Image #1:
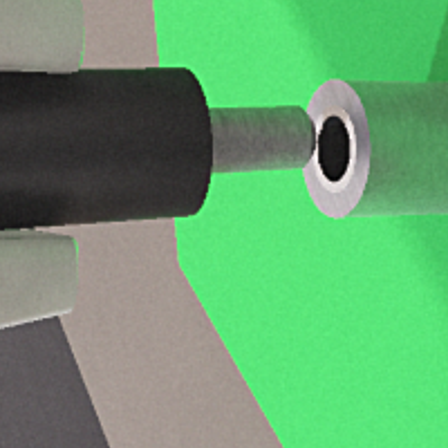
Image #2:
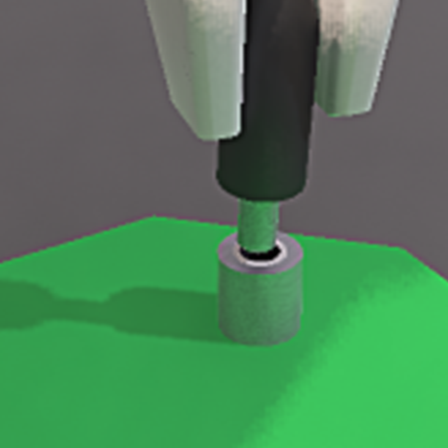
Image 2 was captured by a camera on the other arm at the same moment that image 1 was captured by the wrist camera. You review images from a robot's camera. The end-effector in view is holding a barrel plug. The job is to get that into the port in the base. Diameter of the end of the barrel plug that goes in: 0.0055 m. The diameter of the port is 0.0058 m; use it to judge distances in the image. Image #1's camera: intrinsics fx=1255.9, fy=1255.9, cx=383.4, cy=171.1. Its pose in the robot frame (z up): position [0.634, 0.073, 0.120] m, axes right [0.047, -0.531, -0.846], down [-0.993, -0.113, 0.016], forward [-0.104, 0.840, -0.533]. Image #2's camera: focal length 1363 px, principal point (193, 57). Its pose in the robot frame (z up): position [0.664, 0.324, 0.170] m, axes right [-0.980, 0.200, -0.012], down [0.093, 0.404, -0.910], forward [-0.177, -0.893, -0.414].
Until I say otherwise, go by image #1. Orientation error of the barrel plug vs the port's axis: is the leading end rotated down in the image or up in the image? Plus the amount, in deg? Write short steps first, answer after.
Leading end at (306, 136)
20 mm back along its center line: (76, 146)
If it were straight, that would be at (80, 137)
The difference has a component of 9.7 px down in the image
At about 12.83 px/mm, that's 9.7 / 12.83 = 0.8 mm
Its rear end leans asin(0.8 / 20) = 2° that way, so its leading end points up in the image
Answer: Up, 2°
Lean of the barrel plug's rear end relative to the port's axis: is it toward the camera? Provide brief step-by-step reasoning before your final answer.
If it were straight, the barrel plug would be seen about 61° from end-on
It's seen about 65° from end-on
Its rear end leans 65 - 61 = 4° away from the camera, so its leading end points toward the camera
Answer: No
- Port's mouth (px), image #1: (333, 148)
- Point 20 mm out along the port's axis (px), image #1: (110, 150)
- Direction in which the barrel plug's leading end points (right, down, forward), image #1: [0.87, -0.05, 0.48]
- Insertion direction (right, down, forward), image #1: [0.85, -0.02, 0.53]
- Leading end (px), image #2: (256, 245)
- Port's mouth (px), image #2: (260, 251)
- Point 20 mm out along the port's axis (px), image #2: (261, 125)
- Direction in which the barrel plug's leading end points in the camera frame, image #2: [-0.04, 0.89, 0.45]
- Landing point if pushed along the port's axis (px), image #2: (256, 257)
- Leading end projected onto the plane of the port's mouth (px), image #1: (326, 136)
